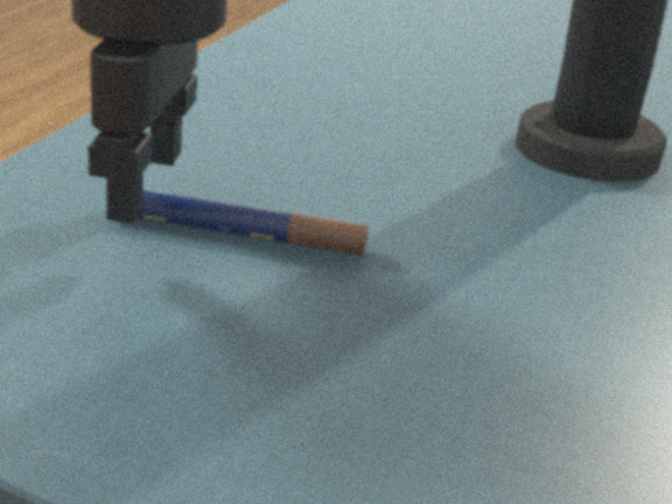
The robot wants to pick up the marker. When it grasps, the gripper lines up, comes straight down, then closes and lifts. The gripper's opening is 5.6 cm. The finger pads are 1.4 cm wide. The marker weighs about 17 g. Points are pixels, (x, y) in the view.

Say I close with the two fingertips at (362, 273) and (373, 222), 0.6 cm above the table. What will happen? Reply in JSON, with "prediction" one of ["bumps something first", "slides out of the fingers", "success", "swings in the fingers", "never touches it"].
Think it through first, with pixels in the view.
Way in: clear.
The fingers overlap it by 1.0 cm from their tips.
Width at the pads: 1.5 cm
Once gripped, the pads press on it head-on.
Weight: about 17 g
Center of mass: (236, 219), 6.8 cm horizontally from the middle of where it's gripped
The pads can hold that.
Answer: {"prediction": "success"}
